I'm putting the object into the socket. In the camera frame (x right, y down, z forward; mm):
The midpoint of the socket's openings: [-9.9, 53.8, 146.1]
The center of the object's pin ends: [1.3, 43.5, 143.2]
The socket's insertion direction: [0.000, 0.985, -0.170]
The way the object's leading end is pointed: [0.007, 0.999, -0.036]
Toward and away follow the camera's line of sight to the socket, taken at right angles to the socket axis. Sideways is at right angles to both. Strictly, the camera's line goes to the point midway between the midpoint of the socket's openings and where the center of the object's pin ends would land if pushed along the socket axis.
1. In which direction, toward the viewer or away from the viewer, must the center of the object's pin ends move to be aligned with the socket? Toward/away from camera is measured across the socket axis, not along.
away
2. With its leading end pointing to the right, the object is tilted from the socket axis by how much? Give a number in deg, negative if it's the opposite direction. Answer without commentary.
1
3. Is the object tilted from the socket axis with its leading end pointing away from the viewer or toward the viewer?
away
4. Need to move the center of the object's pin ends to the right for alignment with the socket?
no
